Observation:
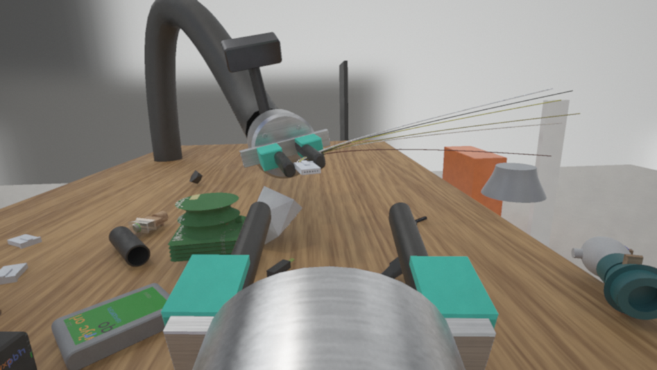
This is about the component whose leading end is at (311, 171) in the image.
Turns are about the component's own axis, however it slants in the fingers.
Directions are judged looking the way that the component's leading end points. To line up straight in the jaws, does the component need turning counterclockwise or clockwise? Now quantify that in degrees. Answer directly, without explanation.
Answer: 10.5 degrees clockwise
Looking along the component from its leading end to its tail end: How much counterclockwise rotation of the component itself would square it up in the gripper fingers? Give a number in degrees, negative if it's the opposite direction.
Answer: 10.5
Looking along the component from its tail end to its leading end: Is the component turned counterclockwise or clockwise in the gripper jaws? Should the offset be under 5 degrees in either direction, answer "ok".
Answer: Counterclockwise
